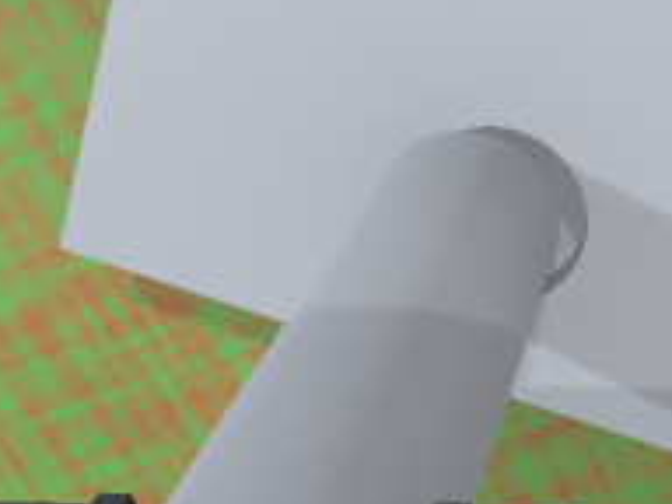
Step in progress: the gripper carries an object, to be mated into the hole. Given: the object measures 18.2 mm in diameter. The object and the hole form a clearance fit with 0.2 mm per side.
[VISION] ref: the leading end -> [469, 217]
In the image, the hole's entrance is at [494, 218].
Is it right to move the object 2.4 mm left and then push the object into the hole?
No. That move goes the wrong way. Tilt the object's back end 3° right, pivoting on its leading end. Shift the object 2.4 mm right. Then slide it straight in.
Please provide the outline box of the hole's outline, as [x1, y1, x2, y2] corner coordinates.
[401, 126, 587, 306]
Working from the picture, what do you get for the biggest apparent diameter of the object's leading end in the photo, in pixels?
158 px
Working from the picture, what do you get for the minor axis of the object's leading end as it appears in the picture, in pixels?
144 px
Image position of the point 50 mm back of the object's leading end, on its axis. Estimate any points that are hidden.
[367, 431]
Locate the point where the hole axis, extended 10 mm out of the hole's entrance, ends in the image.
[485, 252]
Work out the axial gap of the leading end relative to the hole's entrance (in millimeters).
1.1 mm
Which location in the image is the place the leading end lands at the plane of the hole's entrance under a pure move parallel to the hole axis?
[470, 214]
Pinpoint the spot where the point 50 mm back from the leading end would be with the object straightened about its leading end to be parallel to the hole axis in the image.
[404, 432]
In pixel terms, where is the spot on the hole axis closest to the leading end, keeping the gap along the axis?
[493, 222]
